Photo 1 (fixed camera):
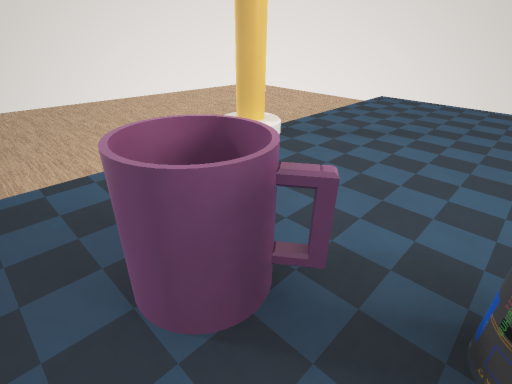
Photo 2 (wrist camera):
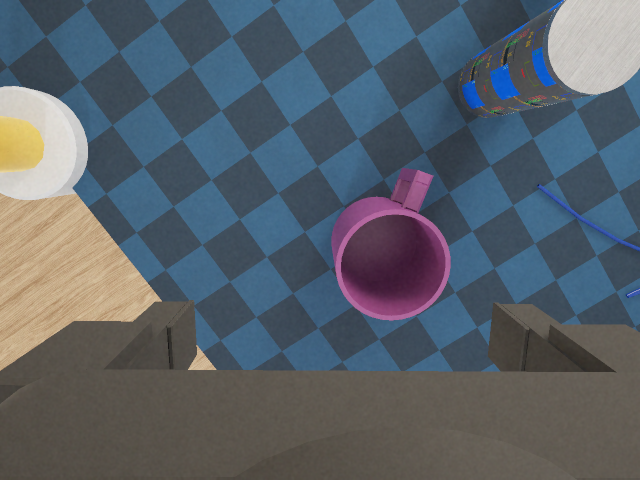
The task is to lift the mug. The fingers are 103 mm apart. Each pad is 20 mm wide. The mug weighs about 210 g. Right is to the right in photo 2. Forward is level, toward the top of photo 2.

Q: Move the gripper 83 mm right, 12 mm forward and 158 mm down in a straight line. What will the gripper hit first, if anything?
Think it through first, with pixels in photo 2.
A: Path of the gripper's tip: [343, 328] to [443, 221]
Height above the table: 223 mm to 64 mm
After 156 mm, a finger hits the mug at [360, 220].
Answer: The mug
